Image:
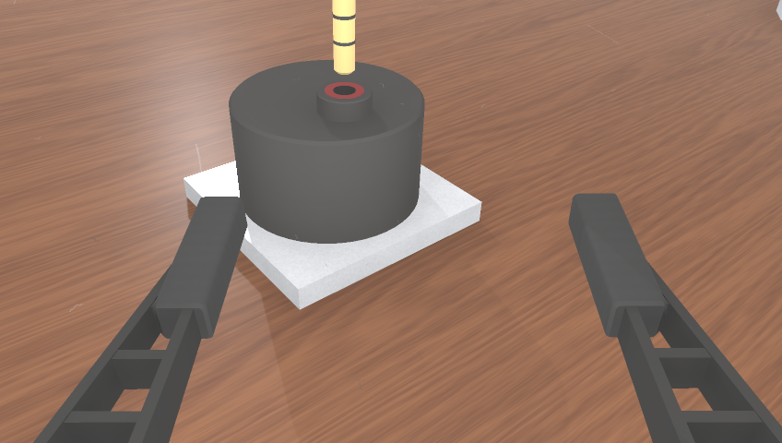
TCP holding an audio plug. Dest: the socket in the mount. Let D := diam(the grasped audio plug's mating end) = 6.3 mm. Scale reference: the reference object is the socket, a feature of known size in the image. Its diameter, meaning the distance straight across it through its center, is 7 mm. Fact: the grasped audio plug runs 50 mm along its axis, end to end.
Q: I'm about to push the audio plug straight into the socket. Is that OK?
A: Yes. It's lined up and straight, so guide it straight in.
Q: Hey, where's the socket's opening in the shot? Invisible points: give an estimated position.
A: x=344, y=90
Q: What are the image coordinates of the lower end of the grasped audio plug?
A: x=344, y=71
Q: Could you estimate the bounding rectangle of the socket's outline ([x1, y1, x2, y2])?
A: [332, 85, 356, 95]
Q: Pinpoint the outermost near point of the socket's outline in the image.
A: x=344, y=95
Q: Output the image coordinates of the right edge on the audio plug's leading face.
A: x=352, y=71
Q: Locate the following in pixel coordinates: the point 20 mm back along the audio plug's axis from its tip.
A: x=343, y=4
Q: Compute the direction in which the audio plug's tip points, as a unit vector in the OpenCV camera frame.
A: [-0.03, 0.81, 0.58]
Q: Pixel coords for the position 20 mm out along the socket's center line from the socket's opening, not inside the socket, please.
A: x=343, y=24
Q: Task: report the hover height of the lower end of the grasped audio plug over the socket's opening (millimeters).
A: 6 mm
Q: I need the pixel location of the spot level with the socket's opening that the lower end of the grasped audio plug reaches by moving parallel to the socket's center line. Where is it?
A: x=344, y=90
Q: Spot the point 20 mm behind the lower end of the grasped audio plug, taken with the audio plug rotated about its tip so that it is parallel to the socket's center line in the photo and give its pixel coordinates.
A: x=343, y=3
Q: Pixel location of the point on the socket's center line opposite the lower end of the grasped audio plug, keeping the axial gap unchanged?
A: x=344, y=72
